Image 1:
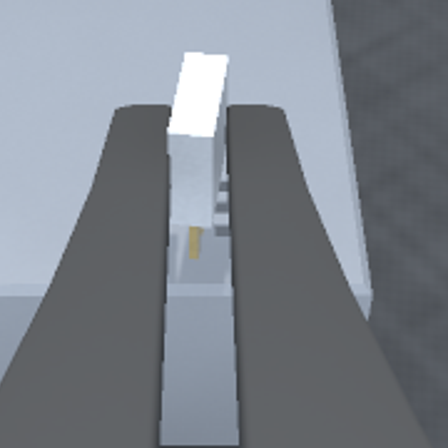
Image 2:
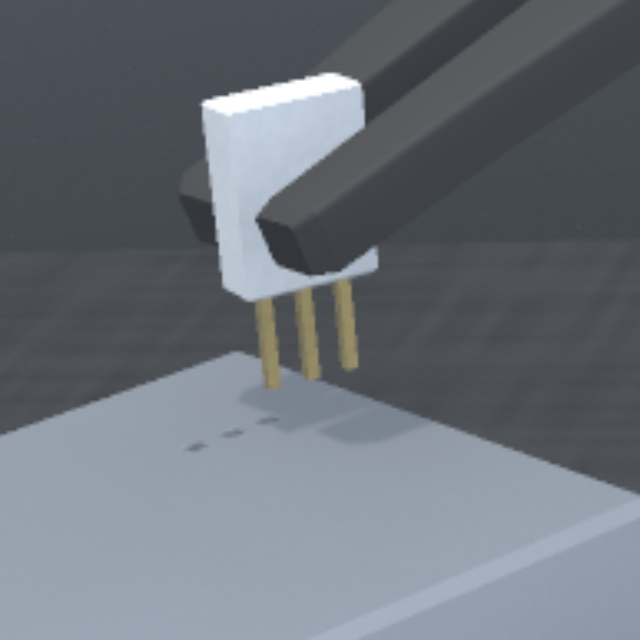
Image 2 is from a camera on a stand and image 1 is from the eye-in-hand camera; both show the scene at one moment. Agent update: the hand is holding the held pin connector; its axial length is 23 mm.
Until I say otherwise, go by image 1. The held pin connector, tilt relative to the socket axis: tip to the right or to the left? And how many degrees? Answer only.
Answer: 0 deg

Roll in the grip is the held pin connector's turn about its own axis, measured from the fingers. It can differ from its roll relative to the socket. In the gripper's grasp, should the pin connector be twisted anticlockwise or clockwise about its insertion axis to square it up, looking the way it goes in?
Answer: Anticlockwise

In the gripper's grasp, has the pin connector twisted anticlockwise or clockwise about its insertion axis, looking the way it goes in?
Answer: Clockwise

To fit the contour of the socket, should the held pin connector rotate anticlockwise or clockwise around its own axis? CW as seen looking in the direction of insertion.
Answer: Anticlockwise

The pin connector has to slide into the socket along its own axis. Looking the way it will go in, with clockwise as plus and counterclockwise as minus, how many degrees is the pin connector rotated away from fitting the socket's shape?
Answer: +9°

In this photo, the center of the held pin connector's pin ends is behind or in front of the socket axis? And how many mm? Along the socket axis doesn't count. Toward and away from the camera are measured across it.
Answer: In front, 6.5 mm

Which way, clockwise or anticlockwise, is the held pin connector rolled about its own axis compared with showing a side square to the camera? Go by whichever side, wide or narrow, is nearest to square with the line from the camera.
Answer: Clockwise

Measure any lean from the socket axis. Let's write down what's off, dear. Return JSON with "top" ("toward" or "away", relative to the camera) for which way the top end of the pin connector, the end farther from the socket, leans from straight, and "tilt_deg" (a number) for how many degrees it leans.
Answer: {"top": "toward", "tilt_deg": 2}

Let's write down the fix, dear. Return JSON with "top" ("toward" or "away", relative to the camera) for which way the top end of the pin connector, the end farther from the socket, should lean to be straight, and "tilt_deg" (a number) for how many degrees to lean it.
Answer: {"top": "away", "tilt_deg": 2}
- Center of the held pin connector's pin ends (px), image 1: (198, 231)
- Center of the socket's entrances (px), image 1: (222, 206)
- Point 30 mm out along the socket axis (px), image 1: (227, 14)
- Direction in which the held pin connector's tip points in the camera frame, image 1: [0.00, 0.70, 0.71]
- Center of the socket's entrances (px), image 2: (232, 431)
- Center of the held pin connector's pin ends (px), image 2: (311, 377)
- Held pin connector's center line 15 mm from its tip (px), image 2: (291, 191)
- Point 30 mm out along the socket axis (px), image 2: (175, 53)
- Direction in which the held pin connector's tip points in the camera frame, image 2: [0.09, 0.85, 0.51]
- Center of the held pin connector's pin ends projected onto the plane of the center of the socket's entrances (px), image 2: (316, 415)
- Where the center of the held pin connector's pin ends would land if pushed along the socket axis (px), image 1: (198, 248)
